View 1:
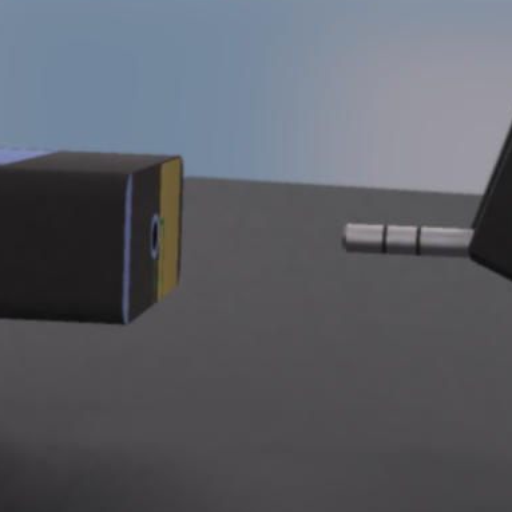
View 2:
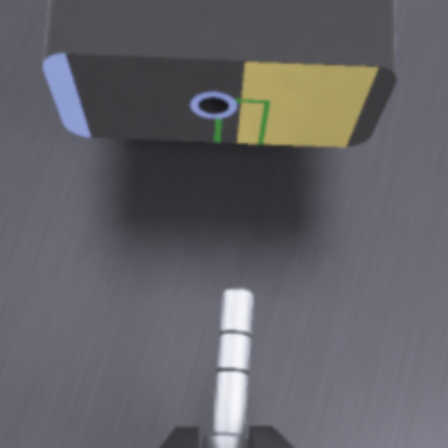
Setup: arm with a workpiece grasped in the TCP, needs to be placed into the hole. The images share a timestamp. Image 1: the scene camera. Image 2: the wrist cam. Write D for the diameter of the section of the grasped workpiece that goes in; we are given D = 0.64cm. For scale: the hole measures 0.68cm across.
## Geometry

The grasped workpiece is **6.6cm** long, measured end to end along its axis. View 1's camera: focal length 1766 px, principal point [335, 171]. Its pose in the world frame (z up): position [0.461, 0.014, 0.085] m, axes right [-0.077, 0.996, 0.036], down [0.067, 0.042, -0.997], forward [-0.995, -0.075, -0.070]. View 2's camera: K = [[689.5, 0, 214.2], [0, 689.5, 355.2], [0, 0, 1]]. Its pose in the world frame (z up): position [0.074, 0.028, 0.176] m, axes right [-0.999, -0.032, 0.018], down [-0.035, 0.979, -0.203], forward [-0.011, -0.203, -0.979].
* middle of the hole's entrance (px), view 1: [154, 235]
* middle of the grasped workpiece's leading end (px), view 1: [343, 237]
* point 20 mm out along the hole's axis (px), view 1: [244, 239]
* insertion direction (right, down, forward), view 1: [-1.00, -0.04, 0.07]
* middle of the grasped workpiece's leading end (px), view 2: [238, 290]
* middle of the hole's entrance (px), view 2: [213, 105]
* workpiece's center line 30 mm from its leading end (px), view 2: [227, 438]
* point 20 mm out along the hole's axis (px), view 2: [210, 191]
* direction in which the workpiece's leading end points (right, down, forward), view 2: [0.08, -0.98, 0.21]
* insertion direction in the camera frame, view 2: [0.03, -0.98, 0.20]
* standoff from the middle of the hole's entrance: 41.5 mm
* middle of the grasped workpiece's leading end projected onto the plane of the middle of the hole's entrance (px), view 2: [243, 104]
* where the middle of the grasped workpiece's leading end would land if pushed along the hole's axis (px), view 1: [159, 229]
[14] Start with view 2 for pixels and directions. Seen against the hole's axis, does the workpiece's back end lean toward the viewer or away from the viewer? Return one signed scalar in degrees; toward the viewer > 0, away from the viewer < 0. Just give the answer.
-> +0.3
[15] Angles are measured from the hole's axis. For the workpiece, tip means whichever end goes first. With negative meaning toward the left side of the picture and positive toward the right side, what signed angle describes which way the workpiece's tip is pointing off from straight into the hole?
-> +2.5°
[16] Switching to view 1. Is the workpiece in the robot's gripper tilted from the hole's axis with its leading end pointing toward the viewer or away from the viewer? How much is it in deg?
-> away, 2.5°
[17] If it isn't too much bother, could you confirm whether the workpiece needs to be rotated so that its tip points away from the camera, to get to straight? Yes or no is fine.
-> No
